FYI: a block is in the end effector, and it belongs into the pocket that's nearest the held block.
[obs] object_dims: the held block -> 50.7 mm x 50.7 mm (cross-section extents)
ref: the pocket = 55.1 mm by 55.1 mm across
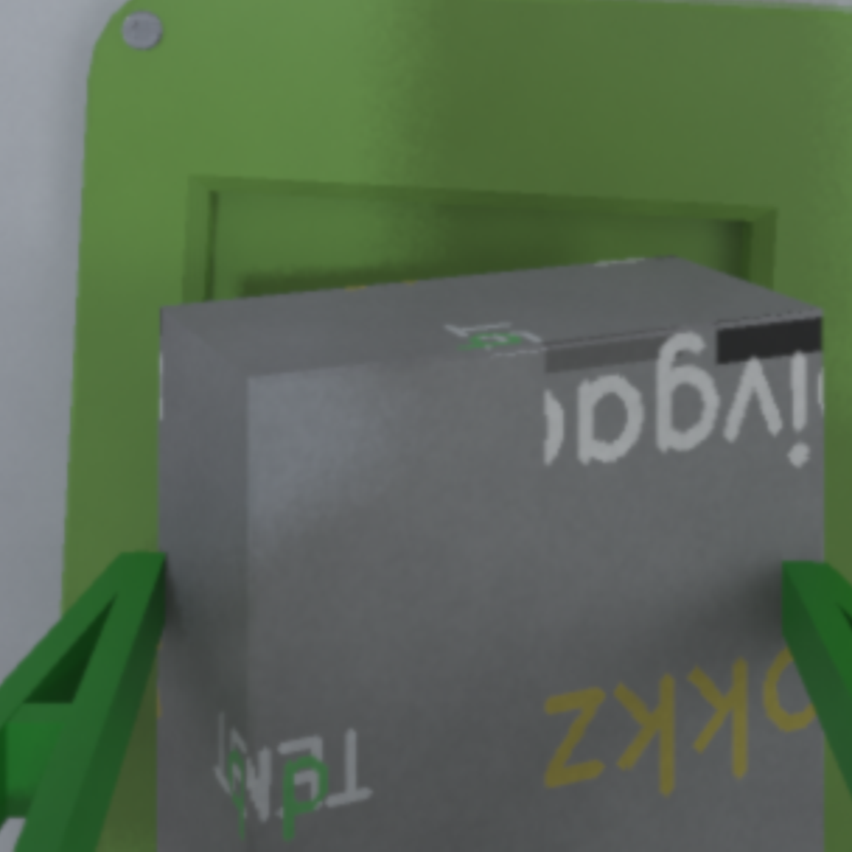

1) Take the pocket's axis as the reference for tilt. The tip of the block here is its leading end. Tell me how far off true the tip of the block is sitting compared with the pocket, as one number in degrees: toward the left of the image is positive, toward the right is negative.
25°
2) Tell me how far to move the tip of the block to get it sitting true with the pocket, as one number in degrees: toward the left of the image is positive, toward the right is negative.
-25°
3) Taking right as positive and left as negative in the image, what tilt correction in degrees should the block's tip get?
25°
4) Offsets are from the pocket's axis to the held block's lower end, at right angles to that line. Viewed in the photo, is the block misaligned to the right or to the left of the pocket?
Left
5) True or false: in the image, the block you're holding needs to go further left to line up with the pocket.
False
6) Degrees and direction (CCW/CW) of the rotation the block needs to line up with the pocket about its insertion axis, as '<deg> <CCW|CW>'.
3 CW
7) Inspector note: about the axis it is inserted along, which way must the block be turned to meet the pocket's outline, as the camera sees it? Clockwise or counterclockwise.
clockwise
